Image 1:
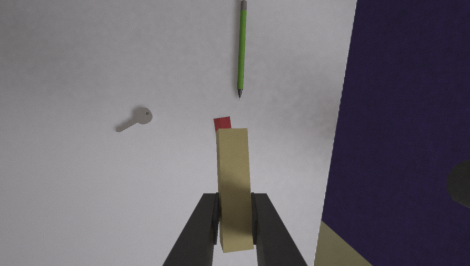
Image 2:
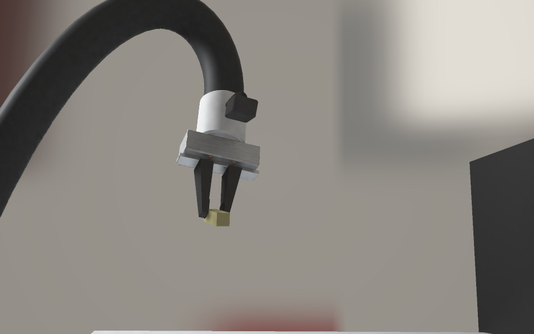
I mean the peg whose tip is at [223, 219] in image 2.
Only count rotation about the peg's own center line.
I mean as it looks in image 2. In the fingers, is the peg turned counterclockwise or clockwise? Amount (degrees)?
Counterclockwise, 10.4°
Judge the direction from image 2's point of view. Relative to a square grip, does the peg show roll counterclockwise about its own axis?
Yes
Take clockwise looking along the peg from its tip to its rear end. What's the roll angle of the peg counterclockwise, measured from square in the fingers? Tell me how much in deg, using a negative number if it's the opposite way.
+10.4
